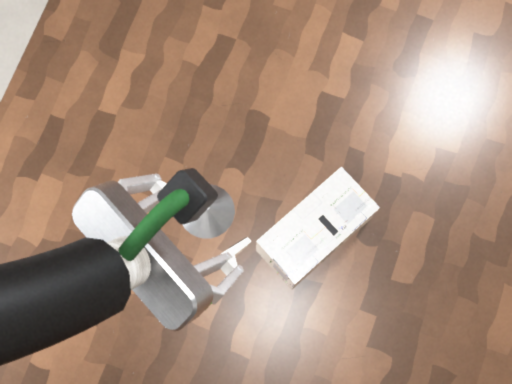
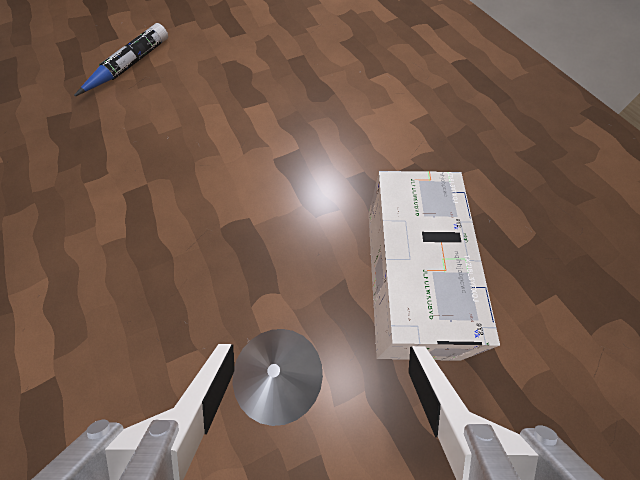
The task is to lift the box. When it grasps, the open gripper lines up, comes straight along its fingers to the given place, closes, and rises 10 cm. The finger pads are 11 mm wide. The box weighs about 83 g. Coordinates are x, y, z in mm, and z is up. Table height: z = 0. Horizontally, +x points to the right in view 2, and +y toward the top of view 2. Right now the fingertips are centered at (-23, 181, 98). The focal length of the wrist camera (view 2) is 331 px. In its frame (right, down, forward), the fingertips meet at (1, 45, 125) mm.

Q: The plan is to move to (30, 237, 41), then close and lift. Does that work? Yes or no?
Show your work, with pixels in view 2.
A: Open fingertips: (353, 274) and (462, 275)
Their height above the table: 41 mm
Way in: a finger hits the box at (488, 298).
Answer: No

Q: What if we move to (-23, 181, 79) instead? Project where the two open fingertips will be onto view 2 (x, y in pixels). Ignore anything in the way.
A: (244, 364) and (398, 365)

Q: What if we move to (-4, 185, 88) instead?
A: (285, 349) and (447, 351)
